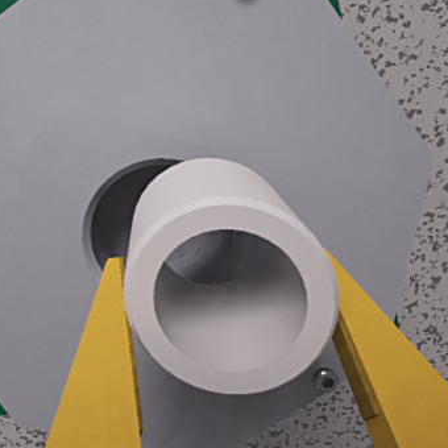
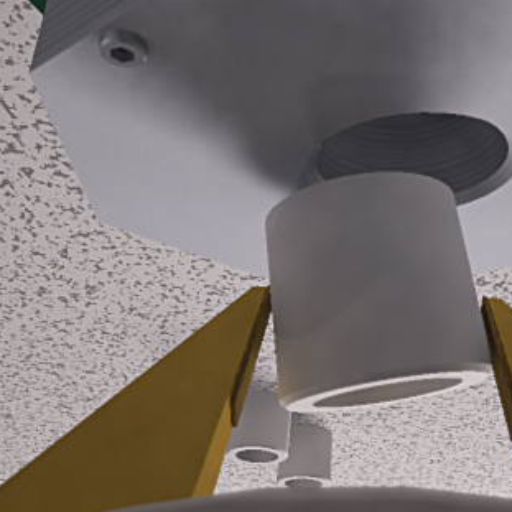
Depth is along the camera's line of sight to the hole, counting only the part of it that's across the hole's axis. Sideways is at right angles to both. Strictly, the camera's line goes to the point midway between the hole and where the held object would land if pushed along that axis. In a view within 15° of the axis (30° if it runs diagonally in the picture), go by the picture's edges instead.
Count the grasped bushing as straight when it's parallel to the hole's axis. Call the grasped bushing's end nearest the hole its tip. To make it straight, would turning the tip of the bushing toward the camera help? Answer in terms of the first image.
Yes

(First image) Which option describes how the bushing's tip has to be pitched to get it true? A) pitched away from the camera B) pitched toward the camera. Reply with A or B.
B

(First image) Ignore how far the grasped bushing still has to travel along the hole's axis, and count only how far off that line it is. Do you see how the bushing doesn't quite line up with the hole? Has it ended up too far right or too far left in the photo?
It's ended up too far right.

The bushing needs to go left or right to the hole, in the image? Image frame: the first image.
Left

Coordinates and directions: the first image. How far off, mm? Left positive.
-10.4 mm

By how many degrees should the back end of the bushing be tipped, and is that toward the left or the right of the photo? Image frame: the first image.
5°, toward the right.

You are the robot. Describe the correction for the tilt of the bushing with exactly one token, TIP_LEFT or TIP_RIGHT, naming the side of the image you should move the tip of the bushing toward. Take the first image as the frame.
TIP_LEFT

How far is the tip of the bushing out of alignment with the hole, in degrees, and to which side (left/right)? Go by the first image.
5 degrees, right
